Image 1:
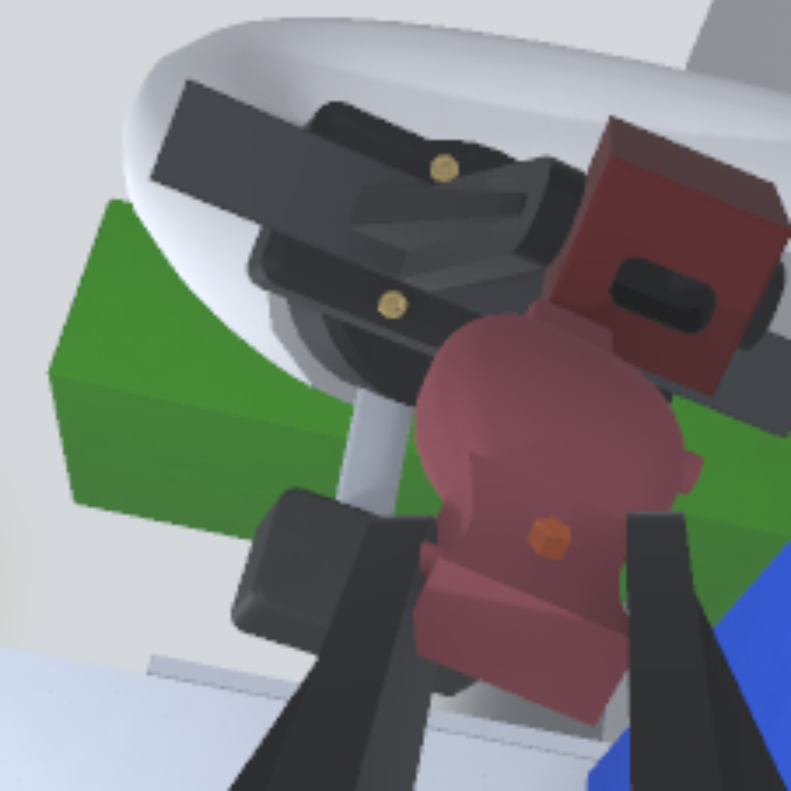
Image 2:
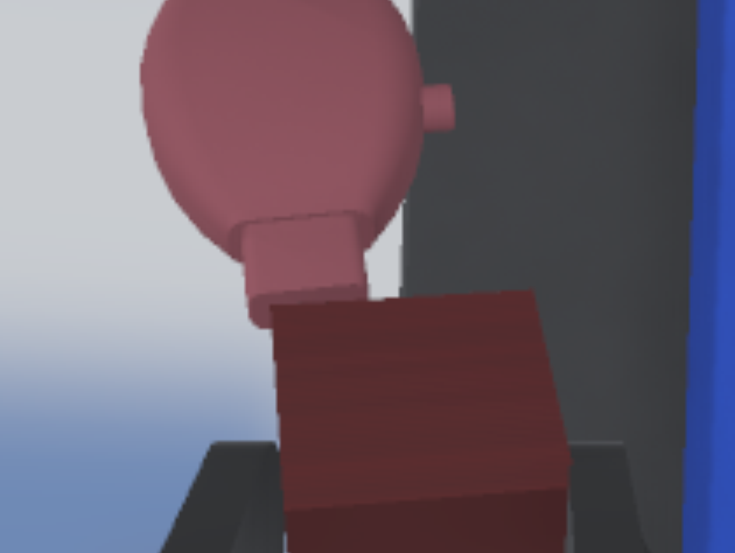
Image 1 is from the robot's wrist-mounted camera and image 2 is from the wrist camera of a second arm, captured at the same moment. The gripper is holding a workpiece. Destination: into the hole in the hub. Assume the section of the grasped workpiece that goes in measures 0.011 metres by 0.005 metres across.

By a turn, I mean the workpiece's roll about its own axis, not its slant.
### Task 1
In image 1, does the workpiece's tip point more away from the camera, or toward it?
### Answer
Away
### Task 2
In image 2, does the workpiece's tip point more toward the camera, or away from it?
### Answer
Toward
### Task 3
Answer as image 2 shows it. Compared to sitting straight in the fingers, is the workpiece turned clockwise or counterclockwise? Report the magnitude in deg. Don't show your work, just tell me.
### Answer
26.5 deg counterclockwise
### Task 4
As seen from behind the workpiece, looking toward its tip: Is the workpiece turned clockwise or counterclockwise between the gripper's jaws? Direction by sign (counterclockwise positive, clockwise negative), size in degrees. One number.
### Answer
-26.5
